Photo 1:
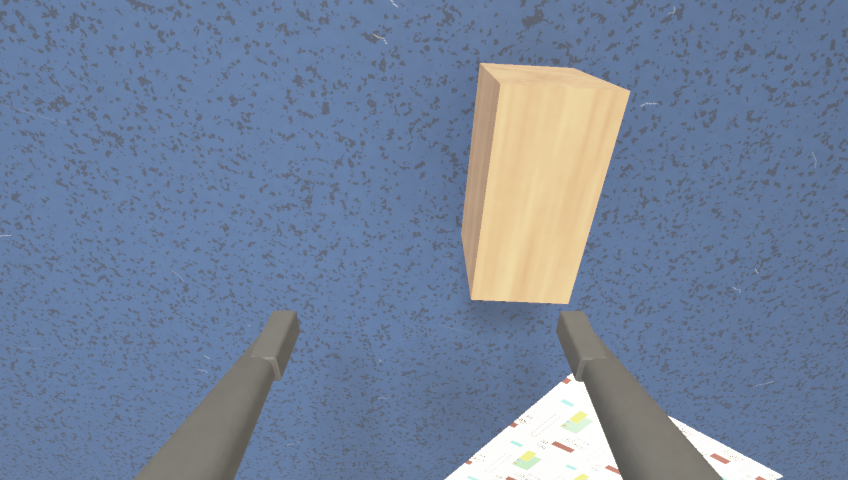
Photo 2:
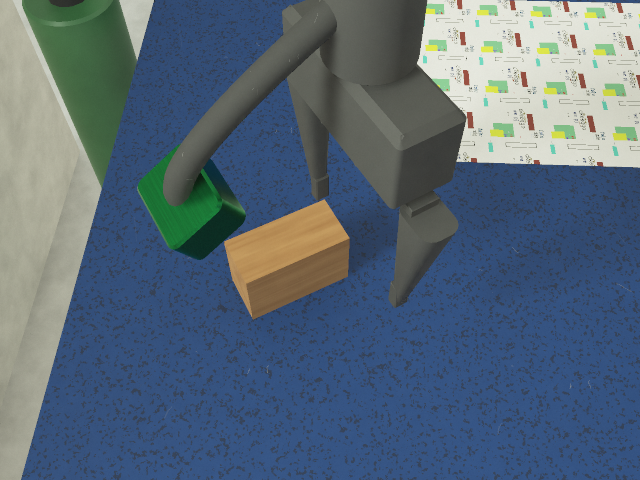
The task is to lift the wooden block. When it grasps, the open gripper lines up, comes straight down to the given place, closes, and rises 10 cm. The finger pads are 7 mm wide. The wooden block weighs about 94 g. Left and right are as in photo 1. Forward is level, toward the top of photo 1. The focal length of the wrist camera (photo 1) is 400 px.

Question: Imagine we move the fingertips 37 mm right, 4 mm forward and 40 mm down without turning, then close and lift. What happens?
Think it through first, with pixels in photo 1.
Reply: Open fingertips: (411, 251) and (620, 251)
Their height above the table: 31 mm
Way in: clear.
The fingers overlap it by 21 mm from their tips.
Width at the pads: 37 mm
Once gripped, the pads press on it head-on.
Weight: about 94 g
Center of mass: (523, 181), 30 mm horizontally from the middle of where it's gripped
The pads can hold that.
Answer: It's held firmly, and lifts cleanly.

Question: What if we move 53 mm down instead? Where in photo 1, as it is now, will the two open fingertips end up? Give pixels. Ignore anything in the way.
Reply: (331, 243) and (524, 243)

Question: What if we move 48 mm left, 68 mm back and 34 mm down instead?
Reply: (243, 380) and (418, 380)
